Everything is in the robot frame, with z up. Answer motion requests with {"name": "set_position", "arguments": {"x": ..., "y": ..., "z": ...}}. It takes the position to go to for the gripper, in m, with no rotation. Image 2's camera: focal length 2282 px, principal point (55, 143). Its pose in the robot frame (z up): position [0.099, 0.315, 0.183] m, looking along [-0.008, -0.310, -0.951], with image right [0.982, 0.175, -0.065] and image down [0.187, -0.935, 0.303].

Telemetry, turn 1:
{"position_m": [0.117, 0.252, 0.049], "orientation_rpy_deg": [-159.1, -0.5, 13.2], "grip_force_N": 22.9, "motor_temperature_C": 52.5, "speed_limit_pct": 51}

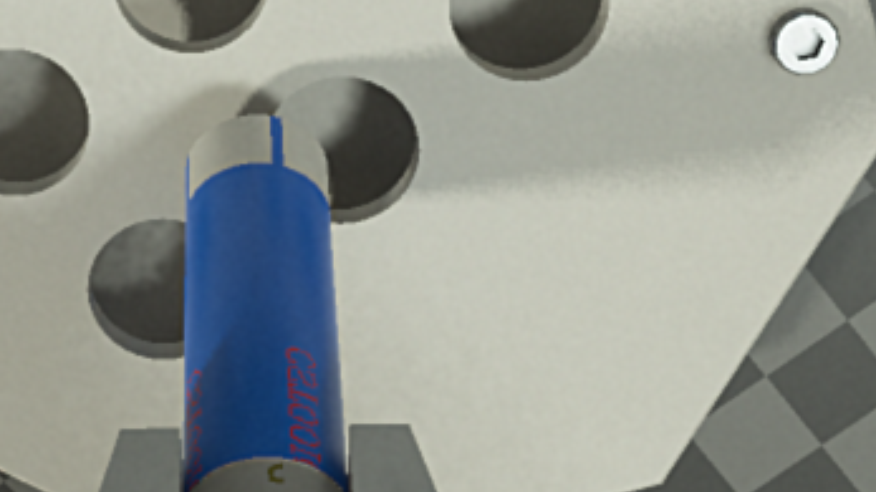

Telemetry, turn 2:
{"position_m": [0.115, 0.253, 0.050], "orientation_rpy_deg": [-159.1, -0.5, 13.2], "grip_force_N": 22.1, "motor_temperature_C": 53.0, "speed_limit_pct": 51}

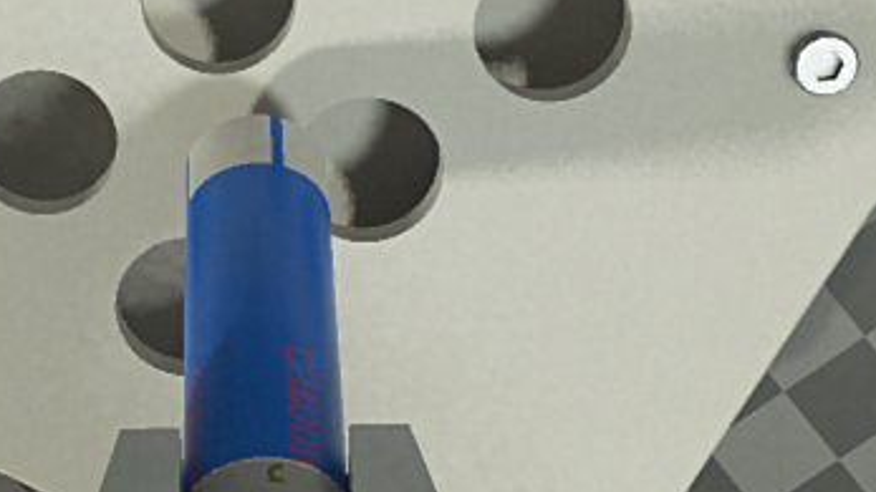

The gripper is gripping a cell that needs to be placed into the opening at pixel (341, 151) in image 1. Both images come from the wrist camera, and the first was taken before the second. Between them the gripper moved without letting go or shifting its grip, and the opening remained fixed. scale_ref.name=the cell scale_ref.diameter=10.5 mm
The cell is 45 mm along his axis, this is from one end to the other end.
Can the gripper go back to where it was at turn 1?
{"name": "set_position", "arguments": {"x": 0.117, "y": 0.252, "z": 0.049}}
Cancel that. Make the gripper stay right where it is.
{"name": "set_position", "arguments": {"x": 0.115, "y": 0.253, "z": 0.050}}
